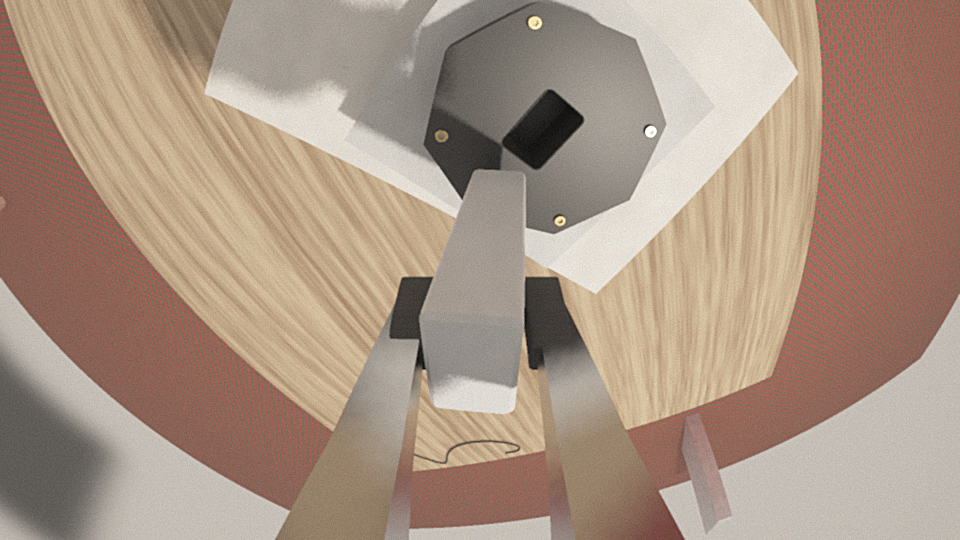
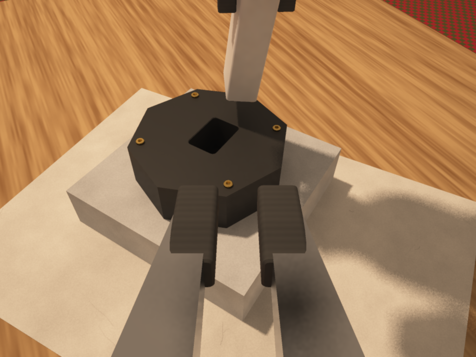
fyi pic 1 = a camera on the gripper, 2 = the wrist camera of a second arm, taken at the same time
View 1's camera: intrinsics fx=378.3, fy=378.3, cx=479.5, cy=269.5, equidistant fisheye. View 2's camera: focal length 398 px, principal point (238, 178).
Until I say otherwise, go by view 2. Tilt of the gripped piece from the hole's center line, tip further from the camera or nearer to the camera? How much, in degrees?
5.1° further
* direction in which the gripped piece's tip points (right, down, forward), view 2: [-0.14, 0.60, 0.79]
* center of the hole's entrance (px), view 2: (214, 134)
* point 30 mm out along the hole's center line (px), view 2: (212, 94)
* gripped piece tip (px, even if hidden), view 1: (498, 205)
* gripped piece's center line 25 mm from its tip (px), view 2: (245, 53)

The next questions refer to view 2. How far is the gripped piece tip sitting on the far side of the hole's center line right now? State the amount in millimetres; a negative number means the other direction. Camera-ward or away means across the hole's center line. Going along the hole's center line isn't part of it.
25.4

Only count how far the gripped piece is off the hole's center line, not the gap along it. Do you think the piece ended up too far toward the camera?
No
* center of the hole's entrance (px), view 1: (543, 131)
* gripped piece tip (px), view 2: (239, 87)
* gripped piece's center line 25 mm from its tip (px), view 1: (493, 236)
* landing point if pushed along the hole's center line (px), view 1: (496, 185)

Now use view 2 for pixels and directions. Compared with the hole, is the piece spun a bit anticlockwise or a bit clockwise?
anticlockwise

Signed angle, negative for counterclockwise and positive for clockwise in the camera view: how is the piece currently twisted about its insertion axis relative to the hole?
-37.5°
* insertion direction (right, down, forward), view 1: [-0.01, -0.63, 0.78]
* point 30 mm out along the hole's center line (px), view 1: (557, 160)

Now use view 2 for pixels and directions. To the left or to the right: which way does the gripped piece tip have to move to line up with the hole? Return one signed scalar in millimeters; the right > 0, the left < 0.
-15.8
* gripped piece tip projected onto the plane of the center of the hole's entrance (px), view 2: (238, 108)

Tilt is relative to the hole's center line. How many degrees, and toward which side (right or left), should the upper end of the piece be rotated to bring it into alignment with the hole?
7.1° to the left

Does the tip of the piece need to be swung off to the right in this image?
Yes.

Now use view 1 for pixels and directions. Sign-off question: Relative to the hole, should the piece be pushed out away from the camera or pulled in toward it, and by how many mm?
In toward the camera, 18.3 mm
